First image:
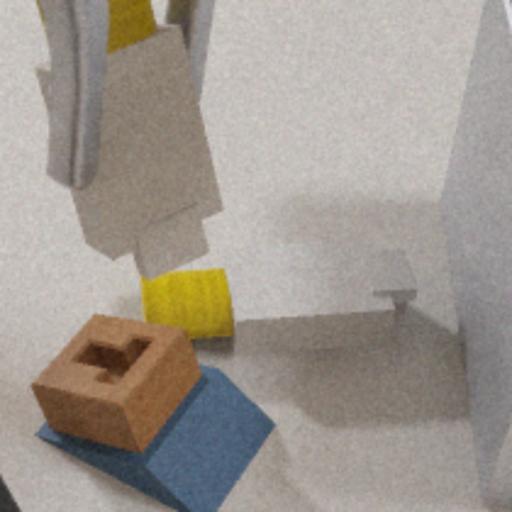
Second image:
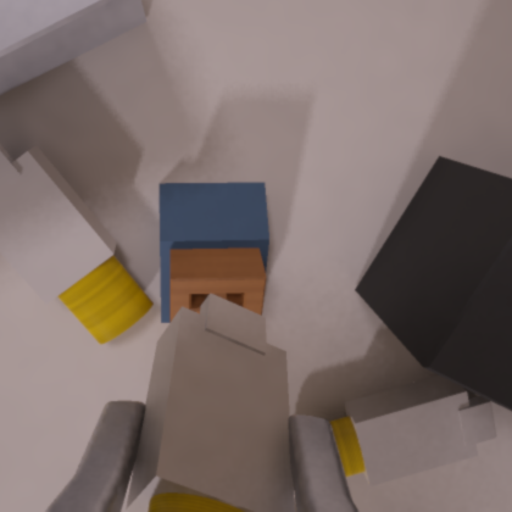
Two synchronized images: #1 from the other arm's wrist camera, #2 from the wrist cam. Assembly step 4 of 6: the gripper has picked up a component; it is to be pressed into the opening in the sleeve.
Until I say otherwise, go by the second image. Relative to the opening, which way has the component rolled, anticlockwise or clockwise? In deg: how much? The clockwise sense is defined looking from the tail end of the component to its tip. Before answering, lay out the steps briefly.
Across its tip, its midline runs from (196, 312) to (248, 334)
Matched to the opening, that would run from (193, 321) to (252, 325)
So it's rolled about 26° clockwise
Answer: clockwise, 26 deg
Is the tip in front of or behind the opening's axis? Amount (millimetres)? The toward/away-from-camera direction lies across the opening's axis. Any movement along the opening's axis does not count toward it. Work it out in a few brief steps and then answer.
The second image: tip at (222, 323), opening at (217, 314)
The first image: tip at (162, 258), opening at (106, 355)
Let g be the gap along the axis, d the offset away from the second image's camera, and s the offset to the right in the second image
s ≈ 0.9 mm
In the second image it looks 1.5 mm out along the axis: 0.68 g + 0.73 d = 1.5
In the first image it looks 13.5 mm across the axis (right is positive): -0.76 d - 0.65 s = 13.5
Solving: g = 22.1 mm, d = -18.5 mm
Answer: in front, 18.5 mm
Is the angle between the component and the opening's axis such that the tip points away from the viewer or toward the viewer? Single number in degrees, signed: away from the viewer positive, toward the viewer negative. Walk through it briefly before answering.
If it were straight, the component would be seen about 44° from end-on
It's seen about 45° from end-on
Its tail end leans 45 - 44 = 1° away from the viewer, so its tip points toward the viewer
Answer: -1
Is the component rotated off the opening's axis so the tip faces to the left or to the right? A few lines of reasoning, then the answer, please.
Tip at (222, 323)
30 mm back along its center line: (211, 489)
If it were straight, that would be at (245, 485)
The difference has a component of 33.9 px to the left
At about 7.71 px/mm, that's 33.9 / 7.71 = 4.4 mm
Its tail end leans asin(4.4 / 30) = 8° that way, so its tip points to the right
Answer: right
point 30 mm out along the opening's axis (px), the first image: (48, 213)
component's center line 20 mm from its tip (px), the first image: (130, 137)
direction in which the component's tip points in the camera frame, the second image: [0.08, -0.57, 0.81]
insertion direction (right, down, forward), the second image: [-0.06, -0.55, 0.83]
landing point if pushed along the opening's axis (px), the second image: (212, 247)
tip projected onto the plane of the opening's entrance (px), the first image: (201, 366)
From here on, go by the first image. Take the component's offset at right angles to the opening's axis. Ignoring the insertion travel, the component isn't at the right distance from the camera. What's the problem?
It's too close to the camera.
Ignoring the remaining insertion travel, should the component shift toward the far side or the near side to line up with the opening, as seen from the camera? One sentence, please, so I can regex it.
It should shift toward the far side.
